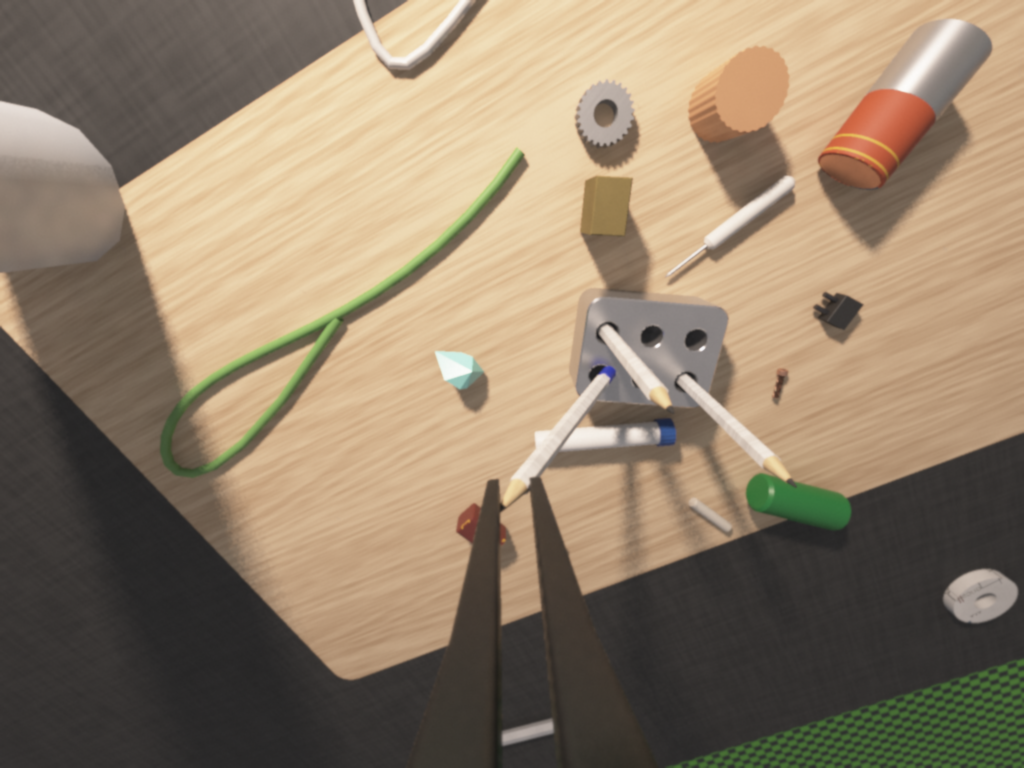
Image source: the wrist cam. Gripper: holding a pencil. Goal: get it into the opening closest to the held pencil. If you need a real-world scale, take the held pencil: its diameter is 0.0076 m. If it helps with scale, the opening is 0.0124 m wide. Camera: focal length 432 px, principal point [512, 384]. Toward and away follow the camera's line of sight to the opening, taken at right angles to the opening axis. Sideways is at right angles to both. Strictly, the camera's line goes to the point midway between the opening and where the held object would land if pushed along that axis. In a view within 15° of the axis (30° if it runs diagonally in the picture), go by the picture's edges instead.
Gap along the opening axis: 1.4 mm
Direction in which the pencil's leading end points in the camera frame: [0.46, -0.37, 0.81]
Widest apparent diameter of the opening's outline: 22 px
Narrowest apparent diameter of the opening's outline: 20 px
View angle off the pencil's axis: 25.6°
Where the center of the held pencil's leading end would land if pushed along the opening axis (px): [609, 371]
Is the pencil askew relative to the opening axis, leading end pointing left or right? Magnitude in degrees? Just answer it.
Right, 24.3°
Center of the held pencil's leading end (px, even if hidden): [609, 371]
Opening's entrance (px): [600, 375]
